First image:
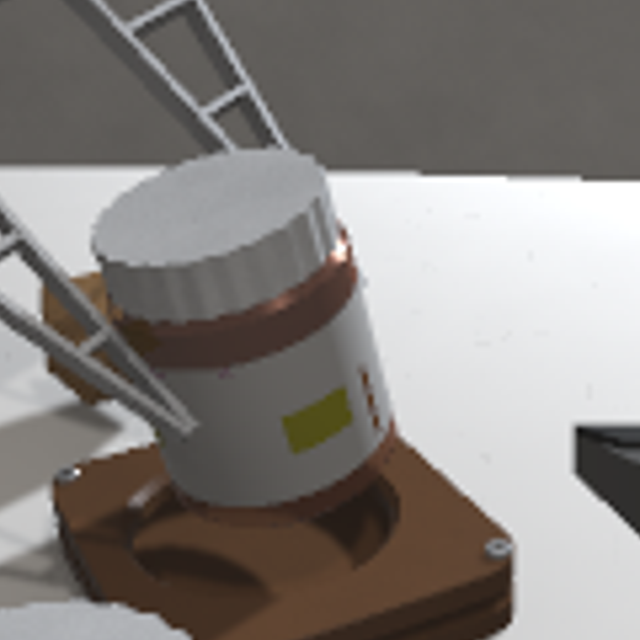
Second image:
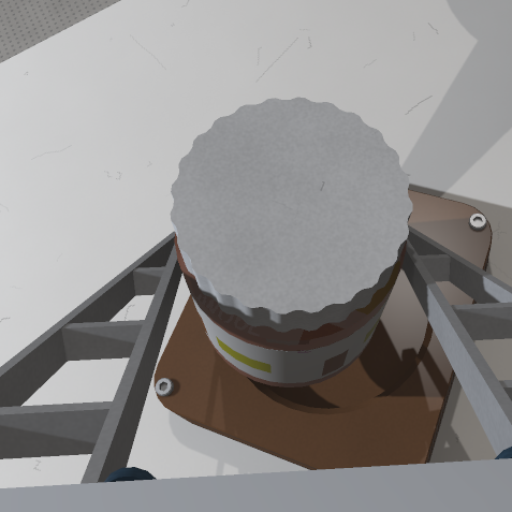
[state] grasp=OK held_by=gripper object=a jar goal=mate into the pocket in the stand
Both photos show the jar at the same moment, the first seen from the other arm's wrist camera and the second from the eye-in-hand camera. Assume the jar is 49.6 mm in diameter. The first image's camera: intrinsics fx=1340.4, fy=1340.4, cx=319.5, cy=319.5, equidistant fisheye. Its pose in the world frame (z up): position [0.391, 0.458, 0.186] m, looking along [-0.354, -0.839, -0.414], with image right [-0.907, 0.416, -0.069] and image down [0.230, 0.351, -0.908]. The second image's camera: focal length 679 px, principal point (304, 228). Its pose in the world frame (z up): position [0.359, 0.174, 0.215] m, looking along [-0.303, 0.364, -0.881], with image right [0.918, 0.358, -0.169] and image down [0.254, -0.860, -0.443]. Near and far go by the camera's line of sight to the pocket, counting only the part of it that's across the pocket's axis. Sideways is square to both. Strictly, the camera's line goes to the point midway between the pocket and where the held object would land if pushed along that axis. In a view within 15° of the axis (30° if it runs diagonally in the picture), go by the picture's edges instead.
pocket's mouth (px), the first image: (259, 514)
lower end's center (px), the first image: (286, 458)
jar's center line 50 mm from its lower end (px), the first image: (223, 259)
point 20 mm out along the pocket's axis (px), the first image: (250, 433)
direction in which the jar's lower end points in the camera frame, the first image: [0.23, 0.83, 0.50]
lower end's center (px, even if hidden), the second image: (290, 299)
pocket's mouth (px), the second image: (328, 307)
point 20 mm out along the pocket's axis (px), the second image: (317, 281)
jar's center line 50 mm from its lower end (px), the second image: (291, 224)
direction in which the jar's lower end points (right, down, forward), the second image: [-0.02, 0.41, 0.91]
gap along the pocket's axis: 9.4 mm
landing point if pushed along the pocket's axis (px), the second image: (296, 310)
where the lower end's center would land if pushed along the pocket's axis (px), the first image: (289, 495)

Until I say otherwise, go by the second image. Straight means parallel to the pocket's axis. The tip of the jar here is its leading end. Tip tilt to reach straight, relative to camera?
7° toward the camera.

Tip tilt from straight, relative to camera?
7° away from the camera.

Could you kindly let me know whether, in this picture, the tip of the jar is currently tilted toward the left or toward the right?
The tip is tilted toward the left.

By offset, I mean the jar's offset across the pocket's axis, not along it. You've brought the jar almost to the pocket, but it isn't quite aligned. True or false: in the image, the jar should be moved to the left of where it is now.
False

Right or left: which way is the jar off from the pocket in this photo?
It's off to the left.

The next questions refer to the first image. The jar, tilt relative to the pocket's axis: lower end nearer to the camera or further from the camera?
further

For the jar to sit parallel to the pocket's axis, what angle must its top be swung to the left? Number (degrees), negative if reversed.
-10

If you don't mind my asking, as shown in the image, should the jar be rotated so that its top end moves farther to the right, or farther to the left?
Its top end should move 10° farther to the right.
